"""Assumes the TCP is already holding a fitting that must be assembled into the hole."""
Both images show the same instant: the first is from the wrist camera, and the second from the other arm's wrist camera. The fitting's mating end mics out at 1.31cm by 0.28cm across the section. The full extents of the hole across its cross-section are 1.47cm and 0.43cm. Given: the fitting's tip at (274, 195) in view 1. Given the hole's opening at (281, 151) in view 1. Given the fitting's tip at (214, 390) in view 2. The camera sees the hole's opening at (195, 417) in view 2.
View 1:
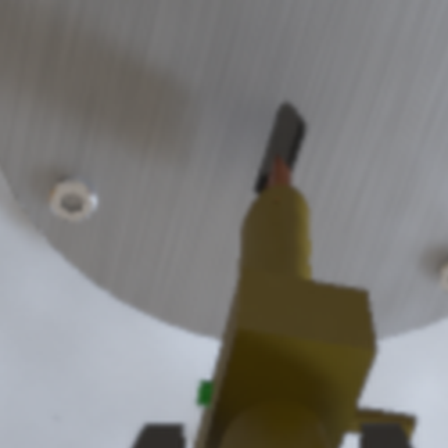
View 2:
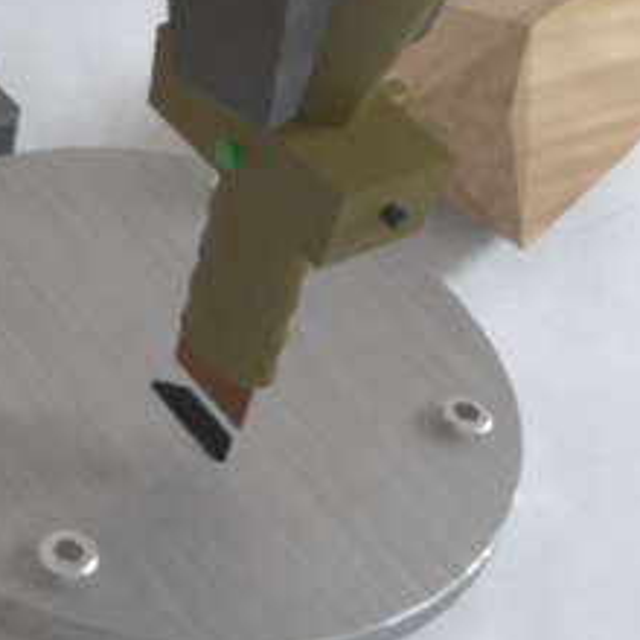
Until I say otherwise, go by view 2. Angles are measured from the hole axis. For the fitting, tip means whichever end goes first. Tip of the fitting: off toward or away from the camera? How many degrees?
Away, 5°
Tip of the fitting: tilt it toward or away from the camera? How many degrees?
Toward, 5°
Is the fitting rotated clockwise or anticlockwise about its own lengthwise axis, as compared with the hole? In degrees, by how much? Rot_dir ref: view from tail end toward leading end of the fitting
Anticlockwise, 3°
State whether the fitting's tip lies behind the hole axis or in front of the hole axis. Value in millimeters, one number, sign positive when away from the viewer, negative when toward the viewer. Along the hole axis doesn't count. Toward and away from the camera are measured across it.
-2.4
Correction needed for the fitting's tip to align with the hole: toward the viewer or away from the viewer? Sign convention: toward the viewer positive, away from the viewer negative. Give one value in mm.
-2.4
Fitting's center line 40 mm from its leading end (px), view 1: (273, 411)
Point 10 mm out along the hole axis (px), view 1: (287, 190)
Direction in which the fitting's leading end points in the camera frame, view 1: [0.01, -0.50, 0.86]
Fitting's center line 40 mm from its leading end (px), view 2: (289, 126)
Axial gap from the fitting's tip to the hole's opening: 7.3 mm
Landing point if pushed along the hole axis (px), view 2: (202, 433)
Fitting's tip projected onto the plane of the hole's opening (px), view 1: (271, 167)
